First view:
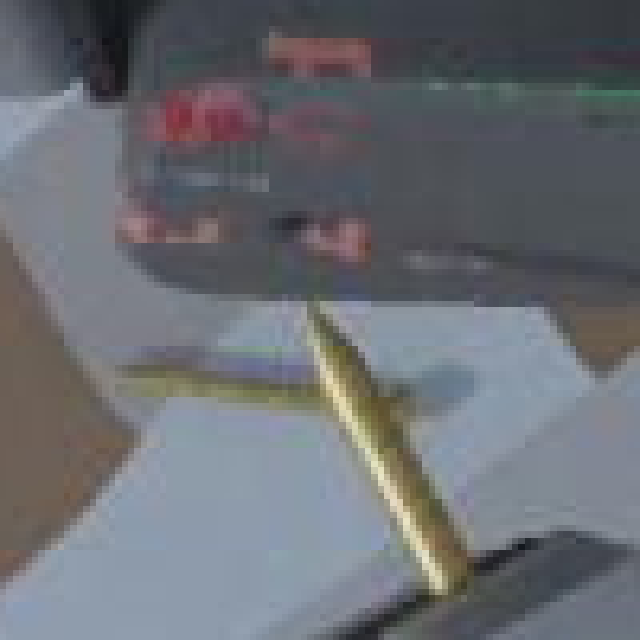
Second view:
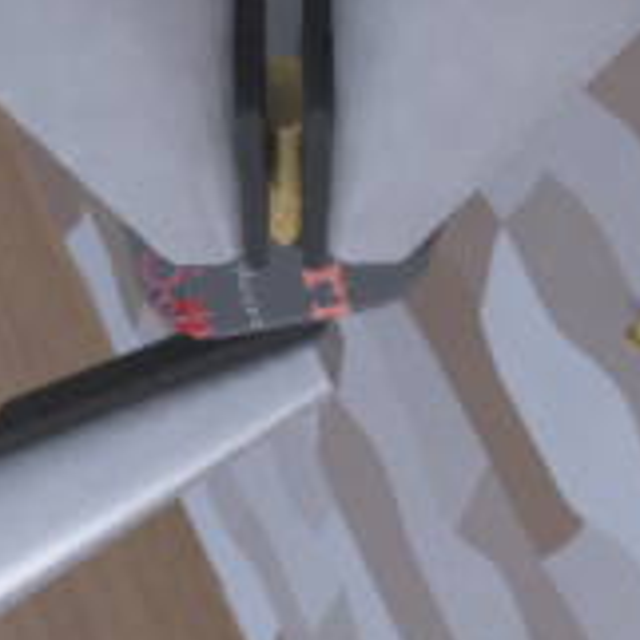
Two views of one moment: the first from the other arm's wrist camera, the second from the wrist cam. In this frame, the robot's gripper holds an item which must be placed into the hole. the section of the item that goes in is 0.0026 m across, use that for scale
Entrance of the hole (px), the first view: [309, 229]
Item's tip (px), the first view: [299, 296]
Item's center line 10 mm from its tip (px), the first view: [397, 478]
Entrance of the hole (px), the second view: [300, 225]
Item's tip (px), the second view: [285, 244]
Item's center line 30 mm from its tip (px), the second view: [284, 105]
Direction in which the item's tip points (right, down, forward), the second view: [-0.04, 0.33, 0.94]
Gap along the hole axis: 3.8 mm
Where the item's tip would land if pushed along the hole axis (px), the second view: [292, 234]
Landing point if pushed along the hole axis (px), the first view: [299, 222]

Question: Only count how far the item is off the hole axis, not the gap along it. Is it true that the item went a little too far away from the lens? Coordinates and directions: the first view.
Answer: No

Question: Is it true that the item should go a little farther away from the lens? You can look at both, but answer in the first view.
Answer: Yes

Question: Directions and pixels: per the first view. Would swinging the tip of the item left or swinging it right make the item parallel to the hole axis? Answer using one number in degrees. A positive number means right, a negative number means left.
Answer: 28

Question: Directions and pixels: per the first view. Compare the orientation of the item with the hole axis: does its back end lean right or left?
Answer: Right

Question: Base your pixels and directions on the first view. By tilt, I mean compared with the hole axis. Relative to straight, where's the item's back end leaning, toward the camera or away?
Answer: It's leaning away from the camera.

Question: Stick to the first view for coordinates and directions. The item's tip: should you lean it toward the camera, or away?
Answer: away
